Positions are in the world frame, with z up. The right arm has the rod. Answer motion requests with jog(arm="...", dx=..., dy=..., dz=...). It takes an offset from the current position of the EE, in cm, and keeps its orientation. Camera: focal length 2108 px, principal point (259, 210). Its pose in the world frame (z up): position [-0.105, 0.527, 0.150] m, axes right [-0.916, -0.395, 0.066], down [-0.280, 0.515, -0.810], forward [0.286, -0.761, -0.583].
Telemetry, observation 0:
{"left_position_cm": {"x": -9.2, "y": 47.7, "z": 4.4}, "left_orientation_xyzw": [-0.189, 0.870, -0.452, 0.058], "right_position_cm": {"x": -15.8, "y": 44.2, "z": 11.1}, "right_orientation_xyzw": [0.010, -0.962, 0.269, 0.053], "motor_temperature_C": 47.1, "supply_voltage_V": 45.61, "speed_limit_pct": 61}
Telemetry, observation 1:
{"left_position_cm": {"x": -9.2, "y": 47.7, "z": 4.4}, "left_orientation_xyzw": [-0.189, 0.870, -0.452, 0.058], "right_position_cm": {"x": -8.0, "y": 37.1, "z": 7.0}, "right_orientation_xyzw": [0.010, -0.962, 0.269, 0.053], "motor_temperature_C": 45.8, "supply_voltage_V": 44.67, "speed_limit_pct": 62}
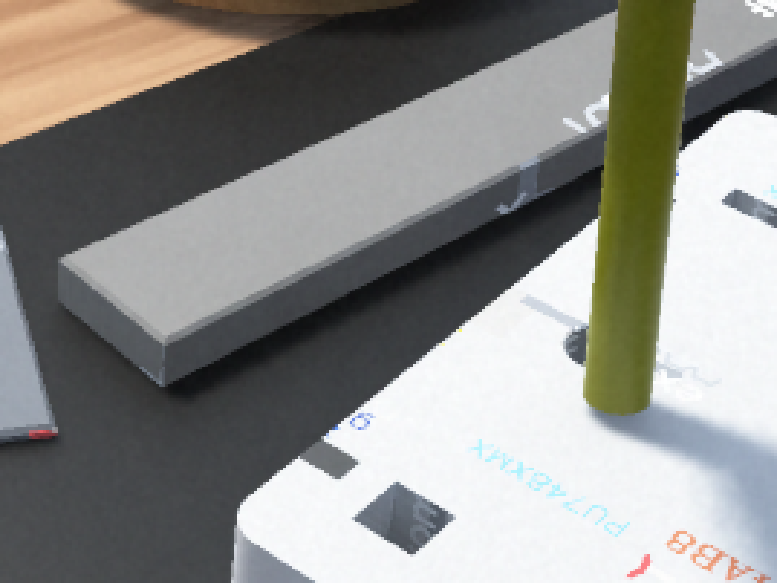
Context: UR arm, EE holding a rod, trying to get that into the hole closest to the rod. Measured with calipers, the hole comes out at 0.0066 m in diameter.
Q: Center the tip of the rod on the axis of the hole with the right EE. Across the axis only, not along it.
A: jog(arm="right", dx=0.4, dy=-0.8, dz=0.0)
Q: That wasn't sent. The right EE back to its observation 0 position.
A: jog(arm="right", dx=-7.8, dy=7.1, dz=4.1)
